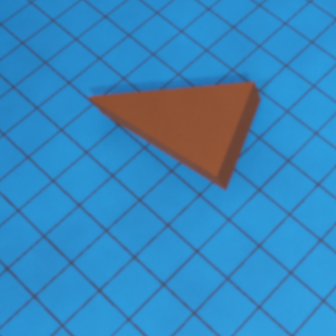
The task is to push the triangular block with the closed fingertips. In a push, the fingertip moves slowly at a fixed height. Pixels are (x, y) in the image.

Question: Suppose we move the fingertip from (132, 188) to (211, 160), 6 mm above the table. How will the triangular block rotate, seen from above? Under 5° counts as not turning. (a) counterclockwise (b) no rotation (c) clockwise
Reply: a
